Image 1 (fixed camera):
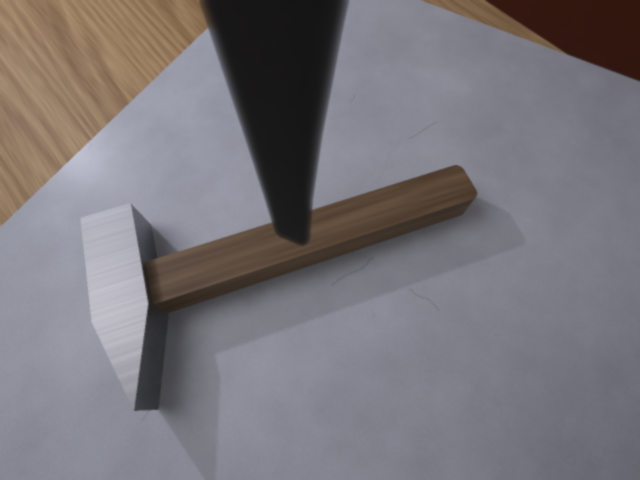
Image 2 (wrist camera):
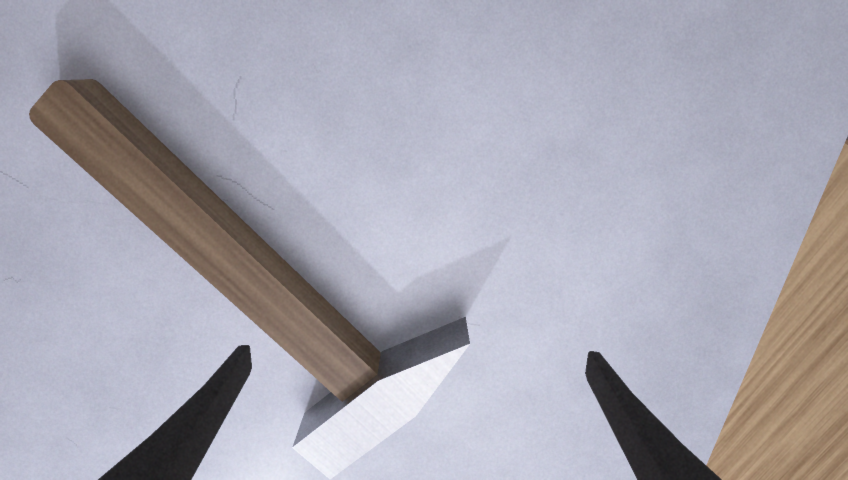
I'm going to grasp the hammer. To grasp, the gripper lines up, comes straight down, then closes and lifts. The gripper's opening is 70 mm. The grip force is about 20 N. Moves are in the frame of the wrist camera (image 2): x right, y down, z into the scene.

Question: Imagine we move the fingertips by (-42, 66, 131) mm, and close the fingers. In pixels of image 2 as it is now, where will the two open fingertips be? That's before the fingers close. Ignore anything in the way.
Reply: (257, 432) and (406, 435)

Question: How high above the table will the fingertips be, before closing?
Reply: 9 mm

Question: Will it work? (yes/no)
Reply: no

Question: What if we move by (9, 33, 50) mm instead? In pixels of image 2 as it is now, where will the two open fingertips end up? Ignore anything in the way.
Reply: (337, 425) and (564, 429)

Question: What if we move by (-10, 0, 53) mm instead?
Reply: (277, 317) and (499, 321)
